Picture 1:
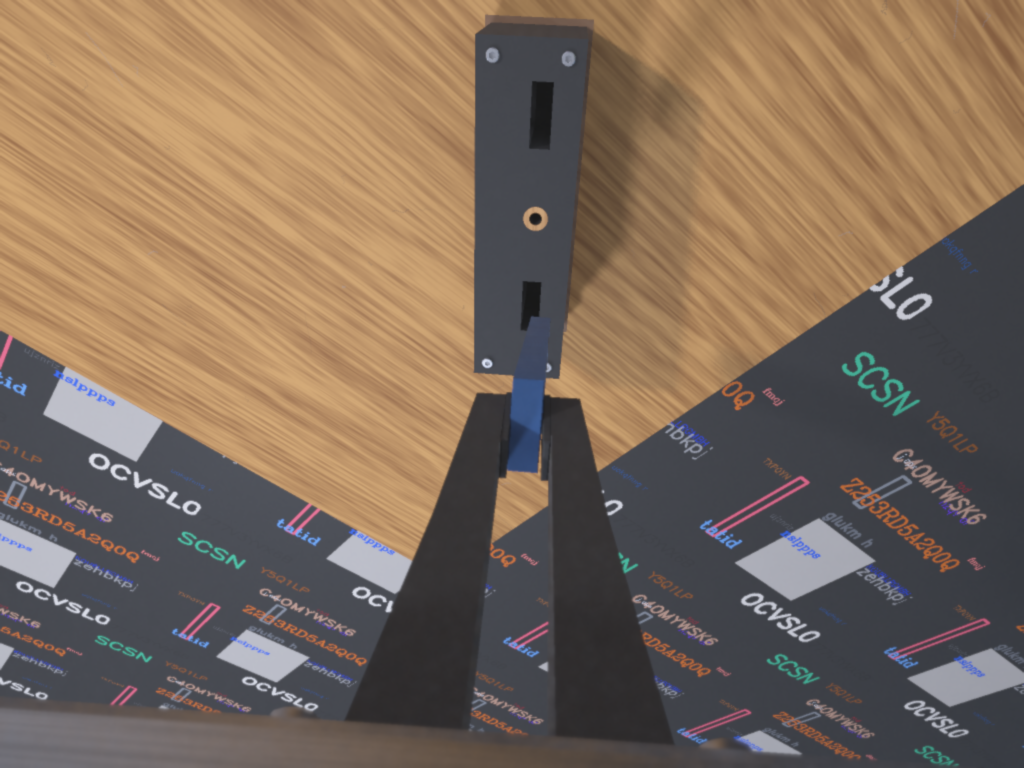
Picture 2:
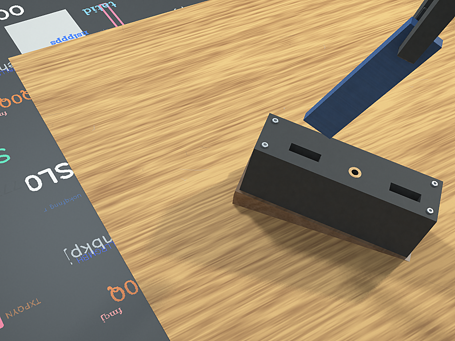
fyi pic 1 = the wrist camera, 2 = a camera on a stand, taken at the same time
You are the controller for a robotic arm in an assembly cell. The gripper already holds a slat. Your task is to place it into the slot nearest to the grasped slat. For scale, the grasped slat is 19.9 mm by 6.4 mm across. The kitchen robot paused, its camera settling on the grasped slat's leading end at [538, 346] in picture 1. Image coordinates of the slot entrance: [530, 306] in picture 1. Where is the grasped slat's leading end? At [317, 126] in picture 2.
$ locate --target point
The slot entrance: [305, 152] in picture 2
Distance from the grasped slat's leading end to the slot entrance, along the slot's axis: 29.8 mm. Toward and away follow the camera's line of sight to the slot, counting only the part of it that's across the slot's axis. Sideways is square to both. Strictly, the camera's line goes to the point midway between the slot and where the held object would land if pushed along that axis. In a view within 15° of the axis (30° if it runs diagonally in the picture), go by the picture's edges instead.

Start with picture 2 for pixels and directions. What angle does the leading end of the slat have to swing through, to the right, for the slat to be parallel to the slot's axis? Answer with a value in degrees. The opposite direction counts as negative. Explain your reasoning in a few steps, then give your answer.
Leading end at [317, 126]
50 mm back along its center line: [372, 78]
If it were straight, that would be at [346, 64]
The difference has a component of 30.5 px to the right
At about 1.91 px/mm, that's 30.5 / 1.91 = 16.0 mm
Its back end leans asin(16.0 / 50) = 19° that way, so its leading end points to the left
So: 19

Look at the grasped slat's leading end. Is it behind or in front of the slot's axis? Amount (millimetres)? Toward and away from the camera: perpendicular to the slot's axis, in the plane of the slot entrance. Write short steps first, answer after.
Picture 2: leading end at [317, 126], slot at [305, 152]
Picture 1: leading end at [538, 346], slot at [530, 306]
Let g be the gap along the axis, d the offset away from picture 2's camera, and s the offset to the right in picture 2
s ≈ 0.3 mm
In picture 2 it looks 17.1 mm out along the axis: 0.68 g + 0.73 d = 17.1
In picture 1 it looks 4.5 mm across the axis (right is positive): -1.0 d - 0.02 s = 4.5
Solving: g = 30.0 mm, d = -4.5 mm
So: In front, 4.5 mm
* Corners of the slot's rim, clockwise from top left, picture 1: [522, 280], [541, 282], [538, 331], [520, 330]
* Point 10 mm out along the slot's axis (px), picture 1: [529, 318]
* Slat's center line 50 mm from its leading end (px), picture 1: [533, 381]
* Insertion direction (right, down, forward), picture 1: [0.08, -0.53, 0.84]
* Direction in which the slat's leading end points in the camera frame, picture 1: [0.07, -0.24, 0.97]
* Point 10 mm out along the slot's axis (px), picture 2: [309, 142]
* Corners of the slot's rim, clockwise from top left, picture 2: [291, 142], [321, 154], [318, 162], [288, 150]
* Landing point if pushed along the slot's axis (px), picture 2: [303, 157]
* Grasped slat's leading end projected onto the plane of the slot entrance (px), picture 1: [542, 307]
